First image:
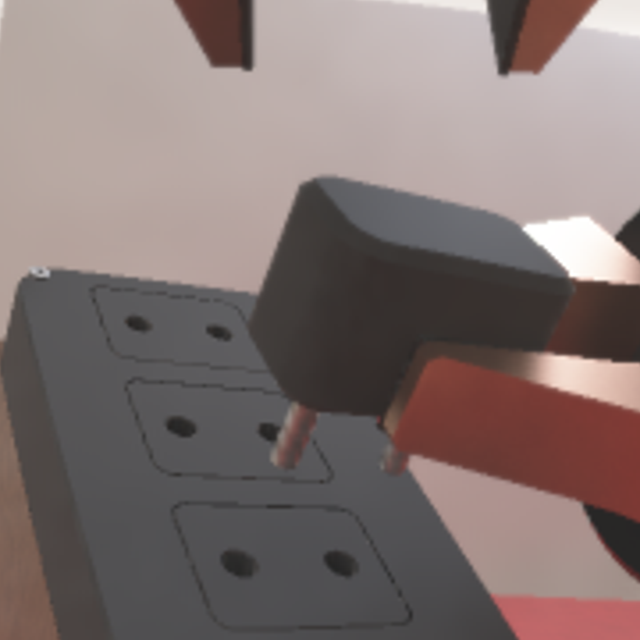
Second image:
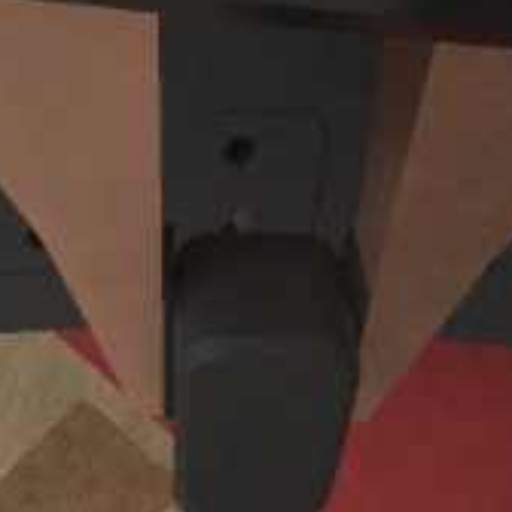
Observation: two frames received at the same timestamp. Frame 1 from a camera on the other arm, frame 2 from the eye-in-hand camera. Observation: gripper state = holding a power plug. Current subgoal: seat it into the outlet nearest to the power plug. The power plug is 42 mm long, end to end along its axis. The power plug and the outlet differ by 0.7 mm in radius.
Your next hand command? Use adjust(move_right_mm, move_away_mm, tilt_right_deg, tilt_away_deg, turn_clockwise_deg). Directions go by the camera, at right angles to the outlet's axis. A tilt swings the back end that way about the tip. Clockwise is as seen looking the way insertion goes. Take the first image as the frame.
adjust(-0.1, -0.2, 0, 0, 0)

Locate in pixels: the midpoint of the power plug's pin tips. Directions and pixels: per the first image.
(337, 466)

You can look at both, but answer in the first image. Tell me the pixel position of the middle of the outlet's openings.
(292, 563)

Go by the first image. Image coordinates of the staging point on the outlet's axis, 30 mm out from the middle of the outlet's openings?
(359, 418)

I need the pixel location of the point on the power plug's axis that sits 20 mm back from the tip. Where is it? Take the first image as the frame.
(387, 358)

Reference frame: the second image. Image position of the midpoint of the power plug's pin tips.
(245, 261)

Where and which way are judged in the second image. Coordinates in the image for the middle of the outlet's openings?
(238, 195)

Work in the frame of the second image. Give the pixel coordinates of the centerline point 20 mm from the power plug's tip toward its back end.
(252, 342)

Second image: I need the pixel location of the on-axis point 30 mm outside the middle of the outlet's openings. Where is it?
(248, 298)

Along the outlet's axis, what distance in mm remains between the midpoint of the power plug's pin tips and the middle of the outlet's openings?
21 mm

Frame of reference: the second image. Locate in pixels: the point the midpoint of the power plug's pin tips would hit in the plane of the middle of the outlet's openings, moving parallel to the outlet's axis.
(238, 194)

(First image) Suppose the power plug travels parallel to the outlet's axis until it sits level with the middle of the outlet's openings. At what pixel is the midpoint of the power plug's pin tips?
(292, 563)
